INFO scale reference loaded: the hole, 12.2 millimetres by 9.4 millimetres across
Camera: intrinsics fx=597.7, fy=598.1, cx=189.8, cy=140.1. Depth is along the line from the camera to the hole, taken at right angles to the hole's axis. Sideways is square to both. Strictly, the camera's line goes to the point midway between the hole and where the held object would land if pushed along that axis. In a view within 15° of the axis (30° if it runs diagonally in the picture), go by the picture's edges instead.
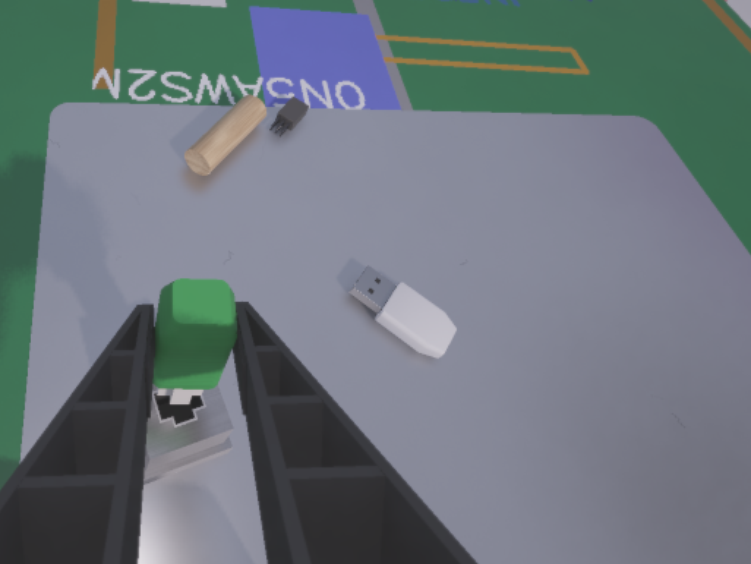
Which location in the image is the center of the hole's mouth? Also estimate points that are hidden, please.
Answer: (178, 399)
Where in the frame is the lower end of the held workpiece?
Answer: (179, 383)
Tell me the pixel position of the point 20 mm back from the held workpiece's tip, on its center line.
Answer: (187, 354)
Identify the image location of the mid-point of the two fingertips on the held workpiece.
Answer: (193, 324)
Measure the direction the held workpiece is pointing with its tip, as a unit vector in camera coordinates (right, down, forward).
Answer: [-0.11, 0.66, 0.75]
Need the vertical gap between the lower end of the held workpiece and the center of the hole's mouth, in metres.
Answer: 0.0068
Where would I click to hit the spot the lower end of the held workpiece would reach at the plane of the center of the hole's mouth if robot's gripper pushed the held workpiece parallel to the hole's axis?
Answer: (176, 390)
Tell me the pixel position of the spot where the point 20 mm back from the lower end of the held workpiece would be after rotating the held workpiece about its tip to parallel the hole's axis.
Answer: (188, 357)
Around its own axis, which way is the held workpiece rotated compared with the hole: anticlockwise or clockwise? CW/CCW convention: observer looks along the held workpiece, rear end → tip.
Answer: Clockwise
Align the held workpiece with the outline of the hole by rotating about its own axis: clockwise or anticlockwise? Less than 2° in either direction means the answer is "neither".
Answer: Anticlockwise
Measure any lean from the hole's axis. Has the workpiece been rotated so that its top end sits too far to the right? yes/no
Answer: no
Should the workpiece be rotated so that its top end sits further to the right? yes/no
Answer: yes
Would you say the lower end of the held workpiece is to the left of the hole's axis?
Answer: Yes
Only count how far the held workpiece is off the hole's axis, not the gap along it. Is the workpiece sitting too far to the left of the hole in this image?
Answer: Yes
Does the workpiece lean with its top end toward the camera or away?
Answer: away
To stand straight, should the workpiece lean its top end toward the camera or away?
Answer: toward
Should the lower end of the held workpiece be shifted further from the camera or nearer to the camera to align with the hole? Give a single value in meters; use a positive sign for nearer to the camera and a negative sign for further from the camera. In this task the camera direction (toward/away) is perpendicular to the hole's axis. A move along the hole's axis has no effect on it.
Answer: 0.0020
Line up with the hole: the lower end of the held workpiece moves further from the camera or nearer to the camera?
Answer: Nearer
